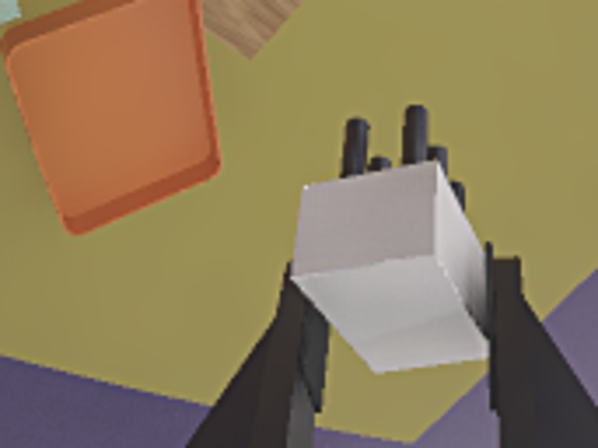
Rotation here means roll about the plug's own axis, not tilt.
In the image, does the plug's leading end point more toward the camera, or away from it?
Away
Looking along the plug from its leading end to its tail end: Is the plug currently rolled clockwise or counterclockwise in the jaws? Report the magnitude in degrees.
Clockwise, 15°
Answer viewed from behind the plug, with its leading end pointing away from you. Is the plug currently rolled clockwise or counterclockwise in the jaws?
Counterclockwise
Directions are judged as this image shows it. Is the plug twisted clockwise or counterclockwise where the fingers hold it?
Counterclockwise
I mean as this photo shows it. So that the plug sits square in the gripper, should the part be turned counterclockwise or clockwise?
Clockwise
